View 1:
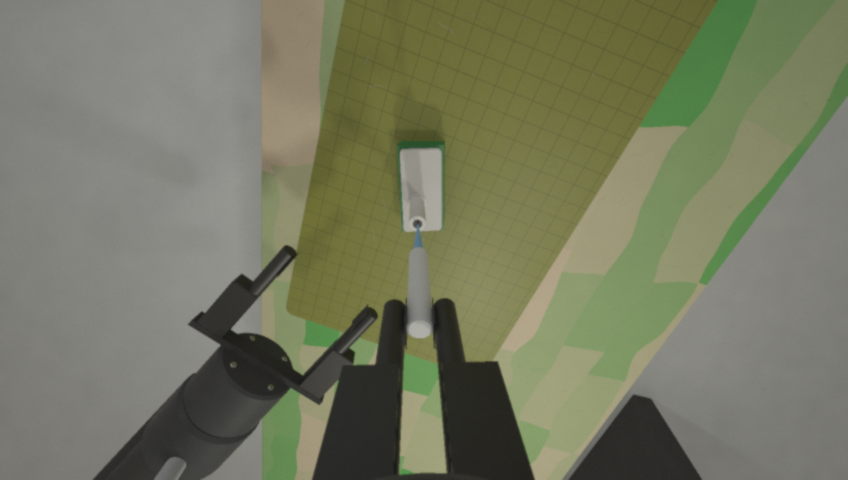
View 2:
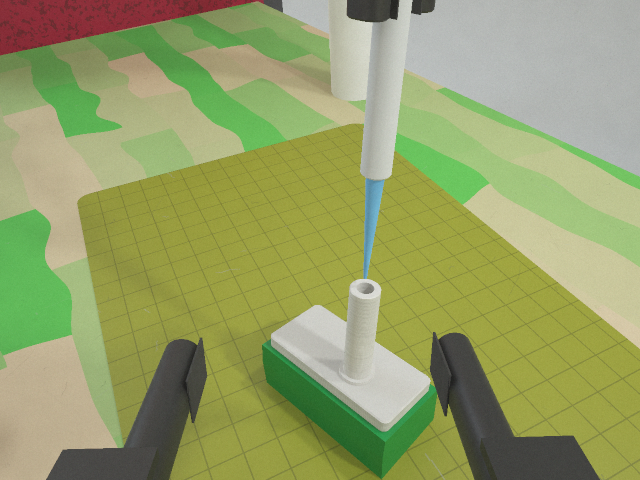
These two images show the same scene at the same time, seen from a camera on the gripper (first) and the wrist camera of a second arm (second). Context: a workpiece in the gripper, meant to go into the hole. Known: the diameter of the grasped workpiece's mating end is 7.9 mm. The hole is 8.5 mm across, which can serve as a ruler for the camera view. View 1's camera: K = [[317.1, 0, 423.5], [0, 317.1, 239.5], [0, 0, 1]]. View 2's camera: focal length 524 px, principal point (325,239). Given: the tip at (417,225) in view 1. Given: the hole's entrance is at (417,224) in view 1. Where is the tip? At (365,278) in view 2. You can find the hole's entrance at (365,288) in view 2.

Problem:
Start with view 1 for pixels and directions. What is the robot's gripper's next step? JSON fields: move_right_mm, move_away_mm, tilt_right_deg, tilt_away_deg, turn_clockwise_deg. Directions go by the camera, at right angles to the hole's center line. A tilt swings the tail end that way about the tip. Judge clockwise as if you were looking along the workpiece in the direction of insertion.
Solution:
{"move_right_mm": -0.3, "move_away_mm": 1.0, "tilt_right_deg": 0, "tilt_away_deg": 0, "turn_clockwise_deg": 0}
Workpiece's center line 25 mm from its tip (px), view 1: (418,237)
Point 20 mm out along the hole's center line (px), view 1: (417,233)
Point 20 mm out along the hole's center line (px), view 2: (369,253)
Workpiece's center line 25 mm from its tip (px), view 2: (369,232)
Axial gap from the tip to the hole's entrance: 5 mm
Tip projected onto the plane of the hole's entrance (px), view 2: (364,286)
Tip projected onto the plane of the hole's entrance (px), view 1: (417,223)

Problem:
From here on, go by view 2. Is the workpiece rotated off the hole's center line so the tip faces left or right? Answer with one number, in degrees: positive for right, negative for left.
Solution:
0

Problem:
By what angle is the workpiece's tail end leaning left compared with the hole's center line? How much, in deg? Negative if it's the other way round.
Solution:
0
